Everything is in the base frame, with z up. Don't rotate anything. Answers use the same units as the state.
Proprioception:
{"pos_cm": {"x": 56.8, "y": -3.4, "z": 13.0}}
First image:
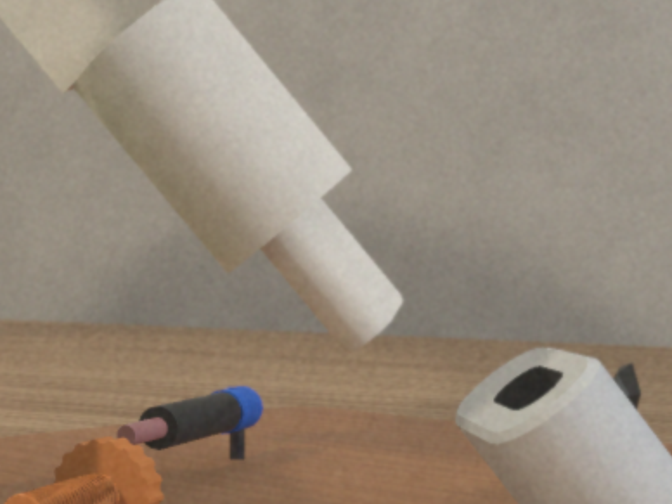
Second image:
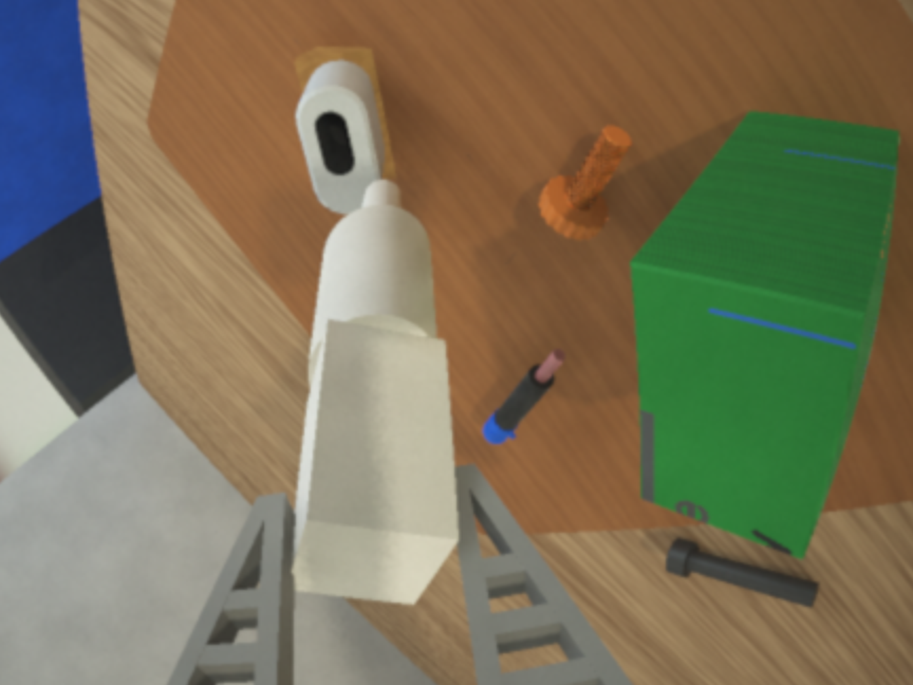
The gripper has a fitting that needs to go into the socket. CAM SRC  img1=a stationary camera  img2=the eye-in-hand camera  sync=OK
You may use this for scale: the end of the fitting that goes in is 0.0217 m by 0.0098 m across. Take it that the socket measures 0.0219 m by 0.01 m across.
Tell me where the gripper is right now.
{"x": 56.8, "y": -3.4, "z": 13.0}
